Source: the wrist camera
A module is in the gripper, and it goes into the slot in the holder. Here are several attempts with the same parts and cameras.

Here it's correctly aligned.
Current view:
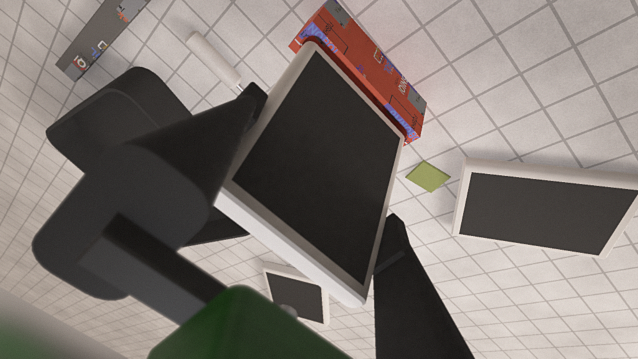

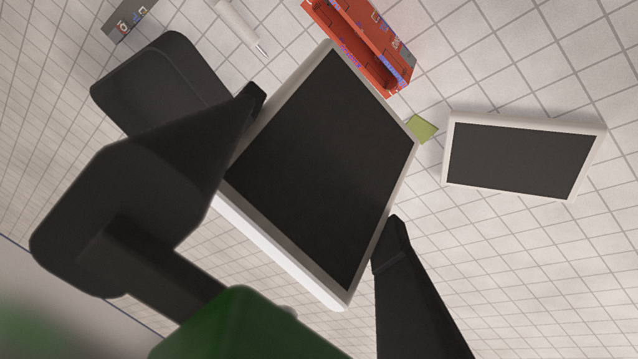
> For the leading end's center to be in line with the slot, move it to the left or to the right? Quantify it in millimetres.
Left, 19.8 mm

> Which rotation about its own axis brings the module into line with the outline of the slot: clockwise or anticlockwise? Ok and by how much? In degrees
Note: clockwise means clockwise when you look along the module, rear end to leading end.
0°

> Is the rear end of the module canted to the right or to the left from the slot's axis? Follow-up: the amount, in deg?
Left, 5°
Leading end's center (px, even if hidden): [371, 96]
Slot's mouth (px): [355, 46]
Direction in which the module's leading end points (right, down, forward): [0.43, -0.67, 0.60]
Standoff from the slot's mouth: 54.6 mm
